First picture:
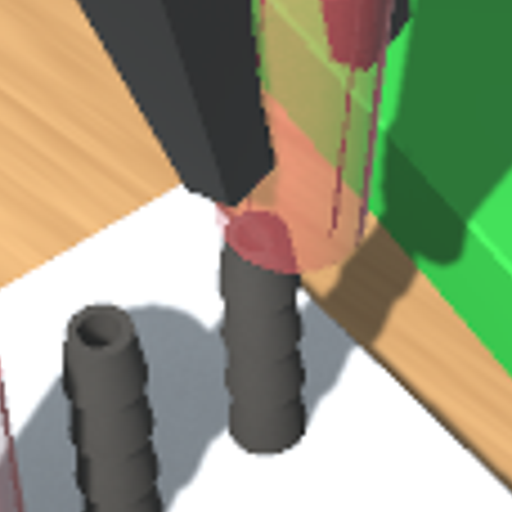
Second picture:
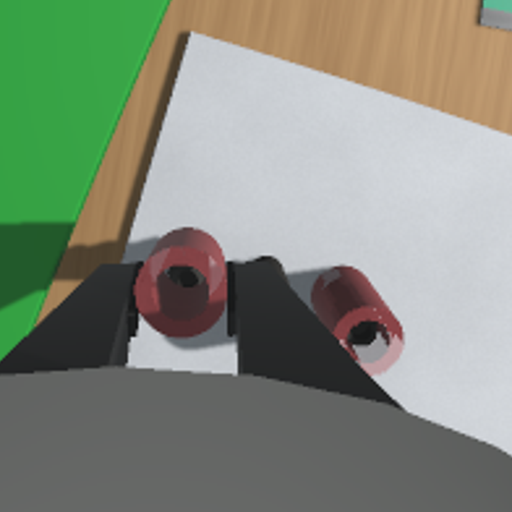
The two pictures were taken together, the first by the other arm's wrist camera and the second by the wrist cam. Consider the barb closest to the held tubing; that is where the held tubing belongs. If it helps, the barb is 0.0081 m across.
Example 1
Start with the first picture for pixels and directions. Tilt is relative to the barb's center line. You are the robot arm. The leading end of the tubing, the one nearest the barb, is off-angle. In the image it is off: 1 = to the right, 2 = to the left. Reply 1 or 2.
2

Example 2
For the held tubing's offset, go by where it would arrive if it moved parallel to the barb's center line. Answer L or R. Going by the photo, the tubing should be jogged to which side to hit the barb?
L

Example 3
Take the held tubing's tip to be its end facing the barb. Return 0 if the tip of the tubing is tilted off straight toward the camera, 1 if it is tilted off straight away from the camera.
1

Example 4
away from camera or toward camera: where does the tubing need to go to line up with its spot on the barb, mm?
away from camera, 2.7 mm

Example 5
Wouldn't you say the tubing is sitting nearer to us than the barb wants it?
Yes

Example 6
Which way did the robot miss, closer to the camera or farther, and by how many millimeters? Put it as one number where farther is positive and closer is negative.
-2.7 mm
